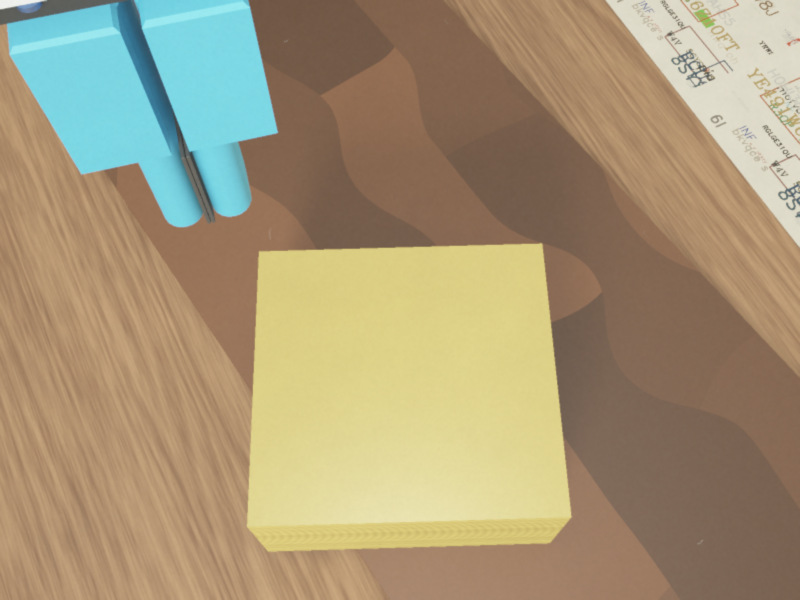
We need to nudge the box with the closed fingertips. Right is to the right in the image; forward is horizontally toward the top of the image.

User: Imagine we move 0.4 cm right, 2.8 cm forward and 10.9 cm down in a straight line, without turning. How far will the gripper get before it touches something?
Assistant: About 10.5 cm
